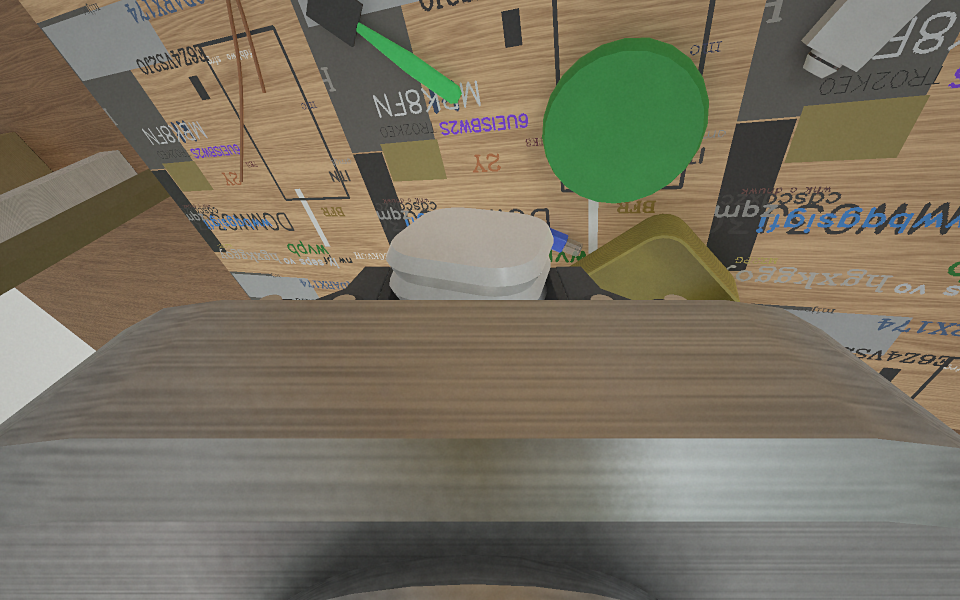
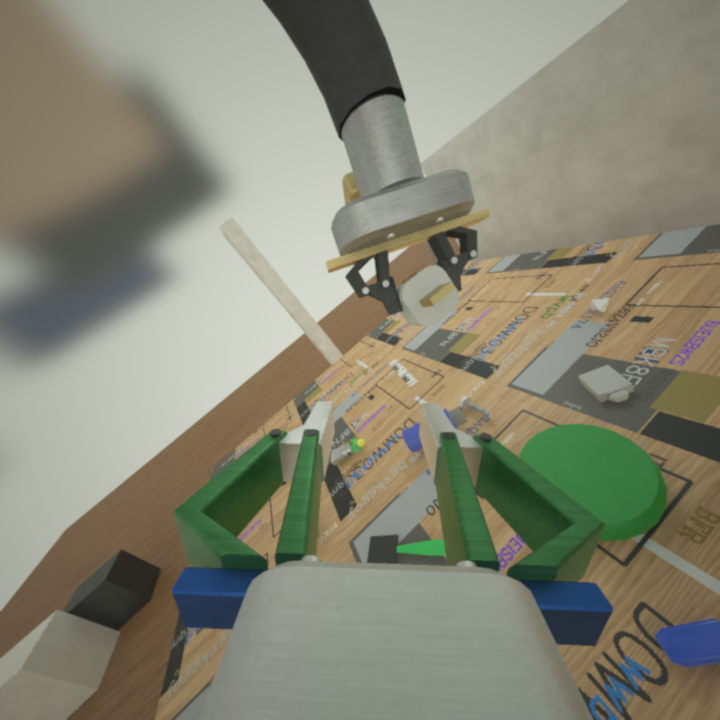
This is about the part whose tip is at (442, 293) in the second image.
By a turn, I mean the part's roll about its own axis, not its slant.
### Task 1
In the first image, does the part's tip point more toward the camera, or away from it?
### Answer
Away
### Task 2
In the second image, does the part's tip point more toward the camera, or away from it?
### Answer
Toward
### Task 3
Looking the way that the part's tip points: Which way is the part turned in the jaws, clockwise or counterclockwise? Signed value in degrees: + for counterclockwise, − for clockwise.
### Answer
-18
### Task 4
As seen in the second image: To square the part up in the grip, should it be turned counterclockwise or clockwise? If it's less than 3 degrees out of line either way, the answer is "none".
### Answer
Clockwise
